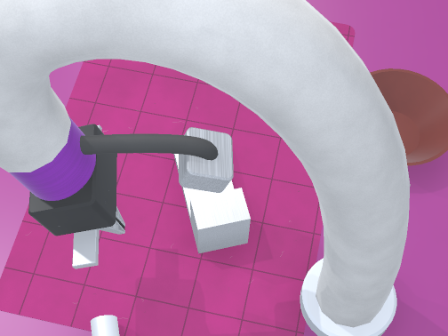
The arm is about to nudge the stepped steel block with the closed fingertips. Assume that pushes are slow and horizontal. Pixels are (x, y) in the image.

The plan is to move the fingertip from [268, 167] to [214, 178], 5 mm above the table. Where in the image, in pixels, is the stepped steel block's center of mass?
[214, 206]

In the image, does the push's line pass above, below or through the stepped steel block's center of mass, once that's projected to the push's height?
Above it

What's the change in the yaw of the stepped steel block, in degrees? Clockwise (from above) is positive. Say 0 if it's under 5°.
-20
